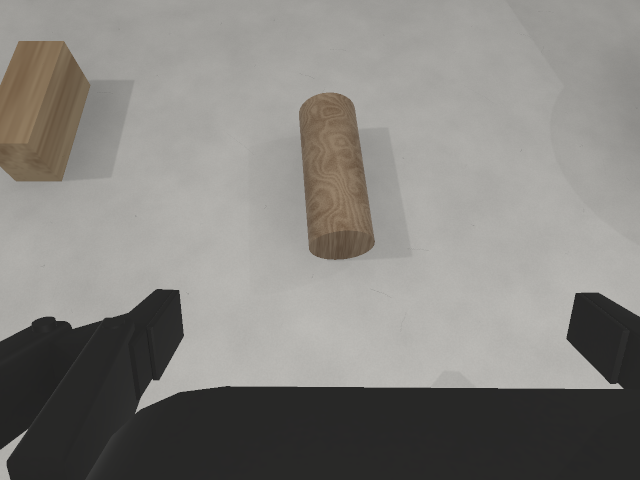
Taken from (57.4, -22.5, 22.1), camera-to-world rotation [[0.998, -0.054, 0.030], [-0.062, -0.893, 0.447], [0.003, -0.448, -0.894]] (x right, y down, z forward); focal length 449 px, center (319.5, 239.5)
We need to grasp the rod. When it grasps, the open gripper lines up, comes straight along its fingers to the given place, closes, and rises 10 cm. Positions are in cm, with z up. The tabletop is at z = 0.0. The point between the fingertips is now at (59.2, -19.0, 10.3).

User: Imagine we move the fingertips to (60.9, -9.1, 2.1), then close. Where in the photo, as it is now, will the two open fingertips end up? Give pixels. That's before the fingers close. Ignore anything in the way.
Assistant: (269, 178) and (467, 179)

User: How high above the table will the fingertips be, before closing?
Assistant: 2.1 cm

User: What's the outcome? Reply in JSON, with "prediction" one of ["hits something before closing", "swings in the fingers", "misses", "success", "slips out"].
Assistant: {"prediction": "success"}
